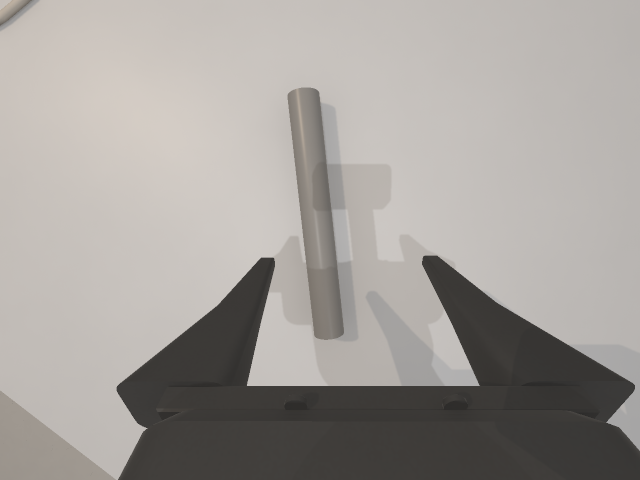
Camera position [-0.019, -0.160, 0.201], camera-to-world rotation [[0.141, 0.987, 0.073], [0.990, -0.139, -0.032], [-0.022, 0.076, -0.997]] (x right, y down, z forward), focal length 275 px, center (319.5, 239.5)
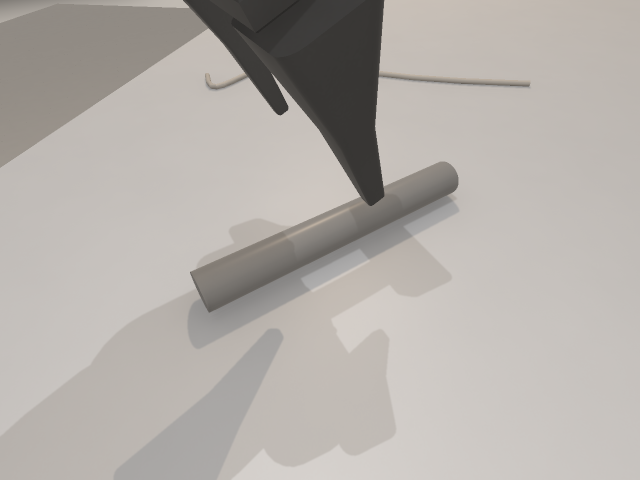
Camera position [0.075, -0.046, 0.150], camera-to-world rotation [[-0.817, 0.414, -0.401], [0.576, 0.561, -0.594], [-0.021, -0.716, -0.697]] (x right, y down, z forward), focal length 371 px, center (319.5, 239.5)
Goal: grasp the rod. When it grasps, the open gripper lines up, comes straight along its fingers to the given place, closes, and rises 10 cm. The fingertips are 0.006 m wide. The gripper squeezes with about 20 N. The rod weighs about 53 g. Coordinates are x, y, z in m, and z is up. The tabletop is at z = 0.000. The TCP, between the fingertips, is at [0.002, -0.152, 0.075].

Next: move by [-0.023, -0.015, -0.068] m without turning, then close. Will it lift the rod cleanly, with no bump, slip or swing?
Yes.

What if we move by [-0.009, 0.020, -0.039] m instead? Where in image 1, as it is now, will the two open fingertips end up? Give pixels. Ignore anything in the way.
[317, 232] and [431, 230]

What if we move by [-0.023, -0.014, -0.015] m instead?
[246, 217] and [379, 215]

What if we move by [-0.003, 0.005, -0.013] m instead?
[288, 251] and [422, 249]

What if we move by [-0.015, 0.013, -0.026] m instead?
[303, 225] and [426, 223]
